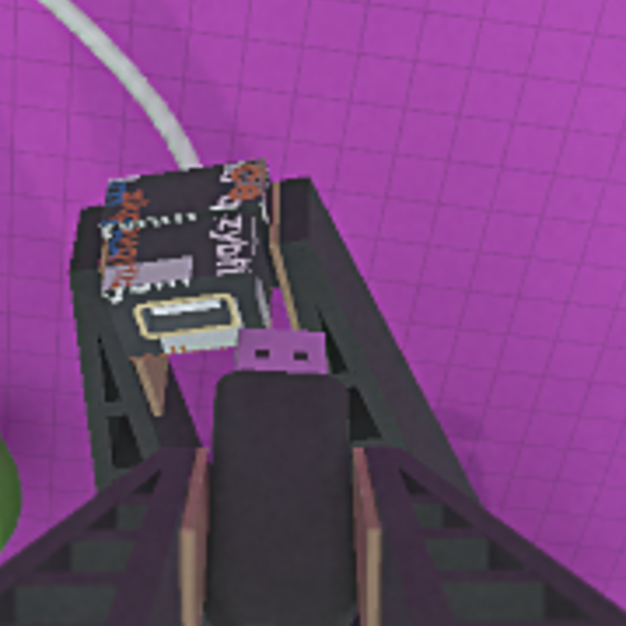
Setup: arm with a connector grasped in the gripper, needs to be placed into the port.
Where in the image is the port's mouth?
(186, 316)
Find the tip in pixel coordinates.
(280, 341)
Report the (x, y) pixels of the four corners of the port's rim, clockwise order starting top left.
(139, 308), (226, 297), (234, 323), (148, 334)
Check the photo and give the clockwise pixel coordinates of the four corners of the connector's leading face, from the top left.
(237, 326), (325, 331), (322, 356), (235, 351)
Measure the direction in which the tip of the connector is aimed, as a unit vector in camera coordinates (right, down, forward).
[-0.02, -0.60, 0.80]
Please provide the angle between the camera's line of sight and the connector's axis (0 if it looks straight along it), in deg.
39°
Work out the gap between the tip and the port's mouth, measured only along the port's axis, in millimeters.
4.7 mm
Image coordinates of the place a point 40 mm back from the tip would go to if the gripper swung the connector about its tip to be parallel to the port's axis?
(269, 571)
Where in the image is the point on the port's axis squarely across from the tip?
(184, 338)
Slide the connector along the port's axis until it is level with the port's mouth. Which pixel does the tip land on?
(281, 318)
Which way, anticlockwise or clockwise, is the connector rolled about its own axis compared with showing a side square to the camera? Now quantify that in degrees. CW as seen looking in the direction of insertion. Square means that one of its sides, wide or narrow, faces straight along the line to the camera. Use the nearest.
clockwise, 4°
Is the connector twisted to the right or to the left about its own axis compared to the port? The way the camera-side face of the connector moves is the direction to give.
right
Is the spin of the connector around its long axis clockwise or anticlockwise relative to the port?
clockwise
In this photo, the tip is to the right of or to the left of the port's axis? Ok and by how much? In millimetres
right, 13.2 mm
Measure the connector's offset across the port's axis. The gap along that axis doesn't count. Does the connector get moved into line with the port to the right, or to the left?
left
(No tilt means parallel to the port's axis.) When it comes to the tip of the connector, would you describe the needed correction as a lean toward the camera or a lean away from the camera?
Toward
